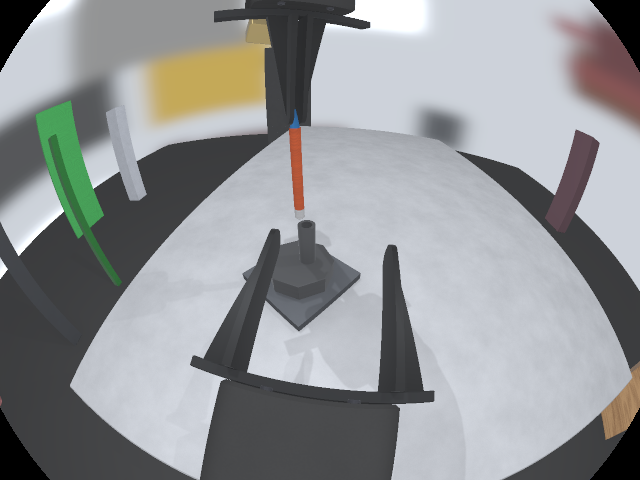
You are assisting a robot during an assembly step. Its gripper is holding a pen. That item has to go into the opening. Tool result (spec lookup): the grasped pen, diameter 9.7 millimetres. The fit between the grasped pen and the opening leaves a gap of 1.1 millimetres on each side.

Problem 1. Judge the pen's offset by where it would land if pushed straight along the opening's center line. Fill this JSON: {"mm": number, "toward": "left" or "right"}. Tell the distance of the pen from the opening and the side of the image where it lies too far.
{"mm": 6, "toward": "left"}

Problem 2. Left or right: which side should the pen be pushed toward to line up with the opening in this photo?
right

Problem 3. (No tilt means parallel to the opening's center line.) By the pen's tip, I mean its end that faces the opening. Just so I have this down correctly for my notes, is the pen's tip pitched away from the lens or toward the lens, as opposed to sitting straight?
Away

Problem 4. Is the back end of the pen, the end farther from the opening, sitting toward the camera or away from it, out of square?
Toward the camera
